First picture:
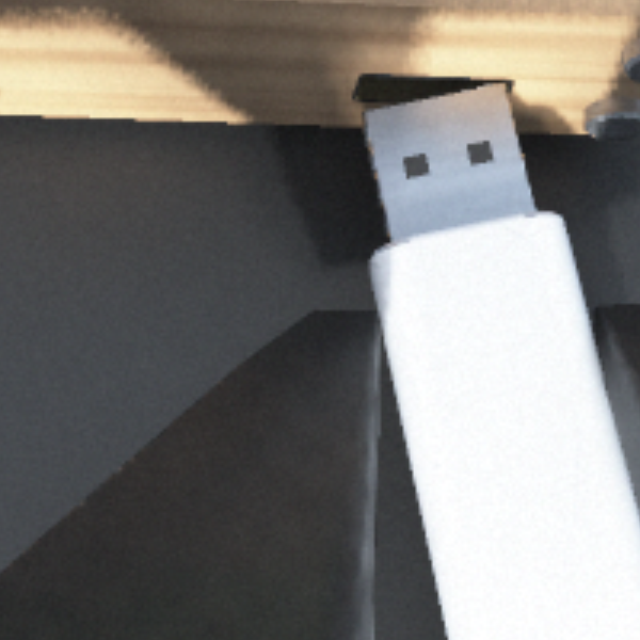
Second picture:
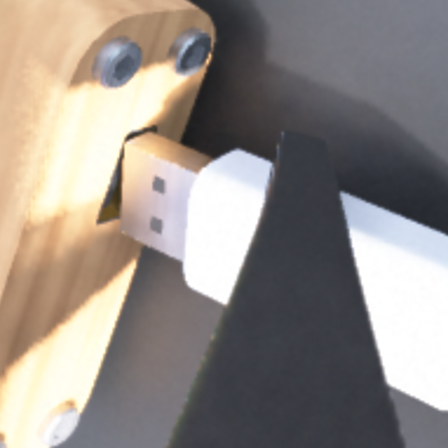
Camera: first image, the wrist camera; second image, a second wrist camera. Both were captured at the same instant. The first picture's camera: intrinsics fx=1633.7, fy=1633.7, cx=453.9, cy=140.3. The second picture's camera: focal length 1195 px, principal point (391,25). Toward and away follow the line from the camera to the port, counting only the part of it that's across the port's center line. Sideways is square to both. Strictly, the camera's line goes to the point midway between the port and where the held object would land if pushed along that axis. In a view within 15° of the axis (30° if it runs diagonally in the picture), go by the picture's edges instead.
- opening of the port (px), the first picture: (433,89)
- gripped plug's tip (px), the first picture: (432,104)
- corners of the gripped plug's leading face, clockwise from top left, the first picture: (361,109), (504,80), (501,99), (362,127)
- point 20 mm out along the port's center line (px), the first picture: (442,321)
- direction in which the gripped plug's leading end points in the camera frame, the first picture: [-0.22, -0.92, 0.31]
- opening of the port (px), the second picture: (126,175)
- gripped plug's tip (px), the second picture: (133,181)
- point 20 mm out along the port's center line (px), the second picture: (248,266)
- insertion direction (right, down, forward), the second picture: [-0.78, -0.46, 0.42]
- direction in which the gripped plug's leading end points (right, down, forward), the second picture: [-0.85, -0.28, 0.44]
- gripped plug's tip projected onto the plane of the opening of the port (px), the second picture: (126,175)
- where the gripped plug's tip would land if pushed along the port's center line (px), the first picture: (432,90)
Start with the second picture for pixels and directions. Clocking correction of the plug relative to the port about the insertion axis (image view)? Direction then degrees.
CW 9 deg
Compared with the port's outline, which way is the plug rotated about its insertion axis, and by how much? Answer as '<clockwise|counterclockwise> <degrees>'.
counterclockwise 9
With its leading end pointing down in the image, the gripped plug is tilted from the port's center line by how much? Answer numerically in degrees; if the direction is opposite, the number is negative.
10
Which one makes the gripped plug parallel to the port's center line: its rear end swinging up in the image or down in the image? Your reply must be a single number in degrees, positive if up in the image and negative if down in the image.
-10
